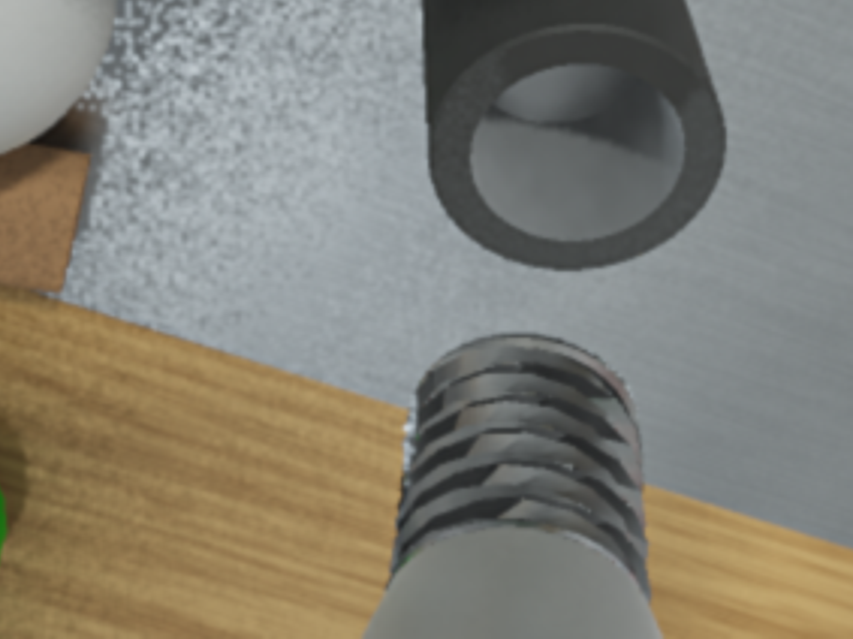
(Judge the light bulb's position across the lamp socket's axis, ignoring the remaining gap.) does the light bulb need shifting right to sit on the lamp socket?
yes
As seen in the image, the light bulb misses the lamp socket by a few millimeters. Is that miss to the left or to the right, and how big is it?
To the left, 7.0 mm
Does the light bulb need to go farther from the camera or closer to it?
Closer to the camera, by 2.9 mm.
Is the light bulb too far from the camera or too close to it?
Too far from the camera, by 2.9 mm.
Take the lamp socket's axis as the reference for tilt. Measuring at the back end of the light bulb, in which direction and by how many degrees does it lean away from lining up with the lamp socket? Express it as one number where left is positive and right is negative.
+6°
